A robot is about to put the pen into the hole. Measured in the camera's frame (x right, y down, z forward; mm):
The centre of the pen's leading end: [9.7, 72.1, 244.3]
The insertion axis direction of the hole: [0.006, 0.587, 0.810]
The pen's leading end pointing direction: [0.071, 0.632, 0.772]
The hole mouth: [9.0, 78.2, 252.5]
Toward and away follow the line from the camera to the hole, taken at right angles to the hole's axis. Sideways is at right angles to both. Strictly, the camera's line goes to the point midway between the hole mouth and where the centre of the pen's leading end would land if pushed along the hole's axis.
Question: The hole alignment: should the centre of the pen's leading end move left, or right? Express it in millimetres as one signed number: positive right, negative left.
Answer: -0.7
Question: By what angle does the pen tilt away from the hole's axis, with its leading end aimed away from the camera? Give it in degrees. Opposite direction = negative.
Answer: -3.0
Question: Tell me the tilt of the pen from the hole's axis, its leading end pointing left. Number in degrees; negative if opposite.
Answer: -4.0
